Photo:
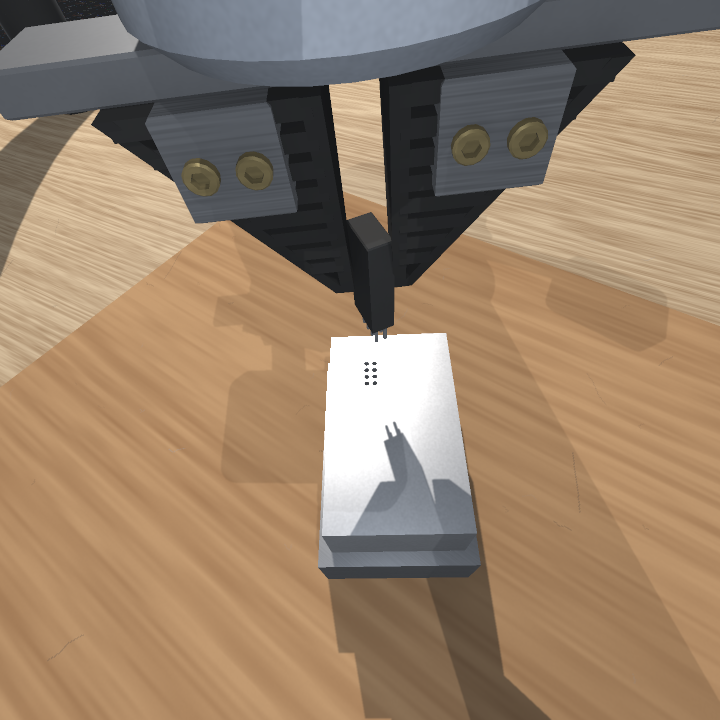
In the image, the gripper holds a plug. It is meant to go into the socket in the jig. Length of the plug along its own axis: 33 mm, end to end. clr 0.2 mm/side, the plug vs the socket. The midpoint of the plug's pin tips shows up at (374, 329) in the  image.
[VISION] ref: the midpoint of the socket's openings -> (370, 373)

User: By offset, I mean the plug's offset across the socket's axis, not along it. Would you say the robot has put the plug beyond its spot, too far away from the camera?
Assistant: No
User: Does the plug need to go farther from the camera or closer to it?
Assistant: Farther from the camera, by 1.5 mm.
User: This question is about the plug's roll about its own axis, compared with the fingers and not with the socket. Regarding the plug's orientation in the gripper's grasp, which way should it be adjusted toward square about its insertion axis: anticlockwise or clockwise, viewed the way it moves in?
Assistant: Clockwise
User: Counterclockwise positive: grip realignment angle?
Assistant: -21.3°
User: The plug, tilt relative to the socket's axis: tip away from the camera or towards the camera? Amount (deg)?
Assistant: Away, 0.5°
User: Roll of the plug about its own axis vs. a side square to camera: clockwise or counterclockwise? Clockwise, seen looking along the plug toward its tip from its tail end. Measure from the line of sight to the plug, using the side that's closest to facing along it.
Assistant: Counterclockwise
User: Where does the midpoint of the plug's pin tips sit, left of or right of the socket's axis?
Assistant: Right
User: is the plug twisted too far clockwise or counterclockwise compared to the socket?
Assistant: counterclockwise
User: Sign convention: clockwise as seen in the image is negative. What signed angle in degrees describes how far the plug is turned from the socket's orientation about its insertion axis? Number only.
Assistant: 24.1
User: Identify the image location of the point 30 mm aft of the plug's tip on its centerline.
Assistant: (370, 241)
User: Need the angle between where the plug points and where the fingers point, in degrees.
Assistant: 1.9°
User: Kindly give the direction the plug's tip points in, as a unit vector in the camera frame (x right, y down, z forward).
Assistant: [0.06, 0.57, 0.82]
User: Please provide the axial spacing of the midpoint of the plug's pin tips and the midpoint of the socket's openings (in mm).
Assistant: 23.9 mm
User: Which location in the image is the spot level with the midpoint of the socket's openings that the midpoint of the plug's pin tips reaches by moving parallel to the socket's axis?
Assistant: (377, 376)
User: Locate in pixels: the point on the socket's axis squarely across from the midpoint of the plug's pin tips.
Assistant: (366, 325)
